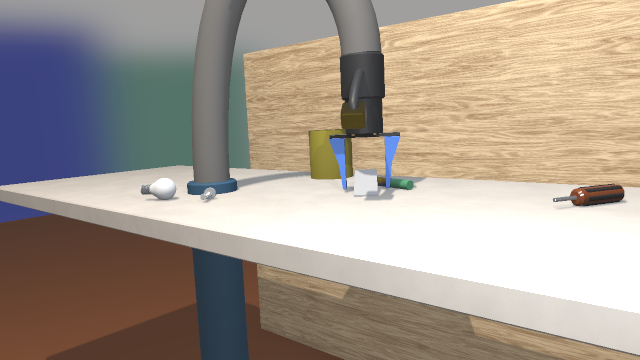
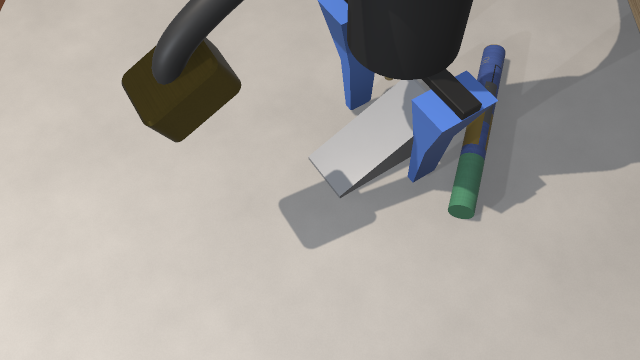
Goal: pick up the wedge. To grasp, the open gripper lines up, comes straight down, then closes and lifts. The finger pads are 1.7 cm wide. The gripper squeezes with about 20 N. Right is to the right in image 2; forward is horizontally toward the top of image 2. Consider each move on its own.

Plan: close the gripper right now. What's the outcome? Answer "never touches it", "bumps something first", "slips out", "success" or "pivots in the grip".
success

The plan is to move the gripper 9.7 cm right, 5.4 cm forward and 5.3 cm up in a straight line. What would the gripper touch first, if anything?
Nothing

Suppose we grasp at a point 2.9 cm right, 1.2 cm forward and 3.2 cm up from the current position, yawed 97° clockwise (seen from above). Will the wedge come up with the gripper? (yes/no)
no

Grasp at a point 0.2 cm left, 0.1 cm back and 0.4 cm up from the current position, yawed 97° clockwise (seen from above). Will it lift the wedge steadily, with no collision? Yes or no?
No

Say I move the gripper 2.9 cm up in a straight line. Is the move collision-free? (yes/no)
yes

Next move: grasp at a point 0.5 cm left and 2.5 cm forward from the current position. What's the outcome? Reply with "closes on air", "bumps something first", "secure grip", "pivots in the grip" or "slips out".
bumps something first

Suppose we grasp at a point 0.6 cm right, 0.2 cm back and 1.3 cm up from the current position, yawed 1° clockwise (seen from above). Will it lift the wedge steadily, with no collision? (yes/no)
yes

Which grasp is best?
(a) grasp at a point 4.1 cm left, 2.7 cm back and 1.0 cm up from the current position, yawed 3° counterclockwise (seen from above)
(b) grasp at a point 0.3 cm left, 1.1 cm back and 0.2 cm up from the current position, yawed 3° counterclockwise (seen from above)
(b)

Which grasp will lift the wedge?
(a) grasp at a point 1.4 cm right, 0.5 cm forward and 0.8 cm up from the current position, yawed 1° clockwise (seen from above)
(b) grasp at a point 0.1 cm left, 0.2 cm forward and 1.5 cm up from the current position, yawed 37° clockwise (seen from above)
(a)
